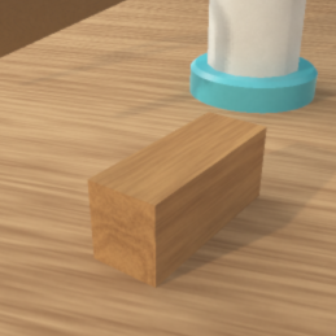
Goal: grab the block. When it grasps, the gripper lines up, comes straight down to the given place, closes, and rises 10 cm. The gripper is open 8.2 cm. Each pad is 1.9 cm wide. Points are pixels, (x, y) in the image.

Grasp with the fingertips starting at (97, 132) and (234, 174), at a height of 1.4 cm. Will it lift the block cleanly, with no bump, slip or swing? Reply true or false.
false
